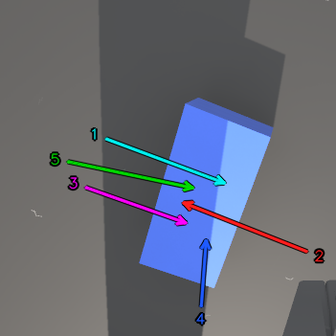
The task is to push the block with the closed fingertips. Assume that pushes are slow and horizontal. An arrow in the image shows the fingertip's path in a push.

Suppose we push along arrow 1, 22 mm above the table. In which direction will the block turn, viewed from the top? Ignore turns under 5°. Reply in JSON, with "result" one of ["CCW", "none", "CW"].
{"result": "CW"}
